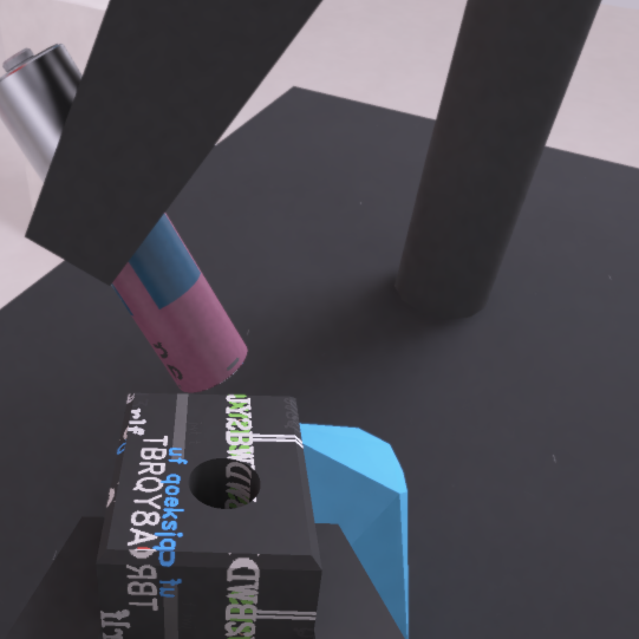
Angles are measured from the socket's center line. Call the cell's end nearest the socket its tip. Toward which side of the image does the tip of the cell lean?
Right
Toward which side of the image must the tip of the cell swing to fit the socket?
Left
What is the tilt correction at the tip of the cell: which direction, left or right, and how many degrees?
Left, 30°
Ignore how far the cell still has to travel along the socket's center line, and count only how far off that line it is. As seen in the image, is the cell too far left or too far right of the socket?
Too far left
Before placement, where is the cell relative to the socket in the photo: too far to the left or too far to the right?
It's too far to the left.
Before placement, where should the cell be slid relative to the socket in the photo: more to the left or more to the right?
It should be slid more to the right.
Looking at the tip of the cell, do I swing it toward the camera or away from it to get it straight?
Away
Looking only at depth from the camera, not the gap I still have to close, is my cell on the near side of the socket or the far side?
It's on the near side.
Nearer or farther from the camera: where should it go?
farther
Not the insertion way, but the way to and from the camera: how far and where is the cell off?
3.9 mm too close to the camera
